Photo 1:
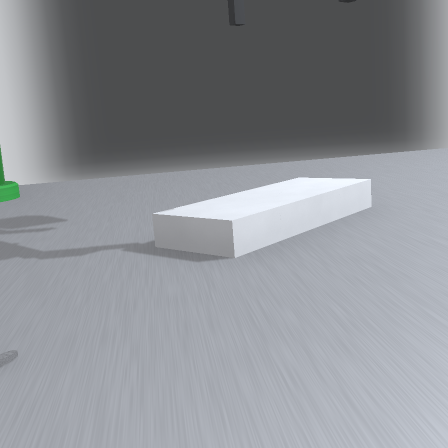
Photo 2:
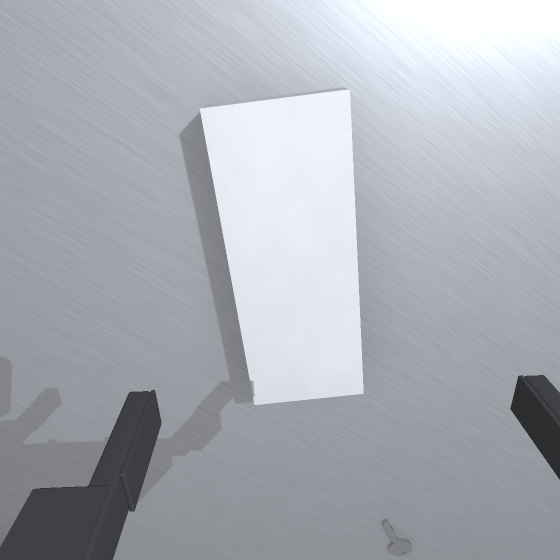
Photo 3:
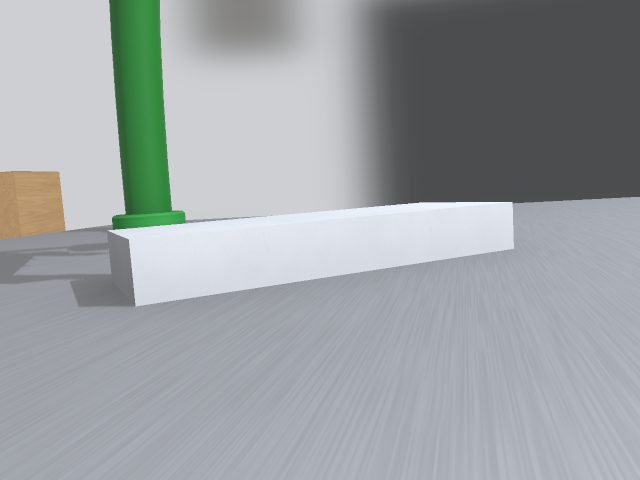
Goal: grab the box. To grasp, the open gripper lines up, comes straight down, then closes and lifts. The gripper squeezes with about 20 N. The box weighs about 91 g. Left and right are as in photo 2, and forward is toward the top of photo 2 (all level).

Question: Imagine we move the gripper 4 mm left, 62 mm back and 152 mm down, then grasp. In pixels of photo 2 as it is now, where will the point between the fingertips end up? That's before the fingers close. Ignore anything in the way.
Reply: [294, 316]

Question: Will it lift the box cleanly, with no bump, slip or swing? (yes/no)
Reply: yes

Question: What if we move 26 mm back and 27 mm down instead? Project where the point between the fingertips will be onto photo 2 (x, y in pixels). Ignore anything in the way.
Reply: [322, 405]

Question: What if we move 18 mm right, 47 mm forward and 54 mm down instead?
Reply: [375, 189]

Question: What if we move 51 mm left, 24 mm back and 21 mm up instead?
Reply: [151, 523]
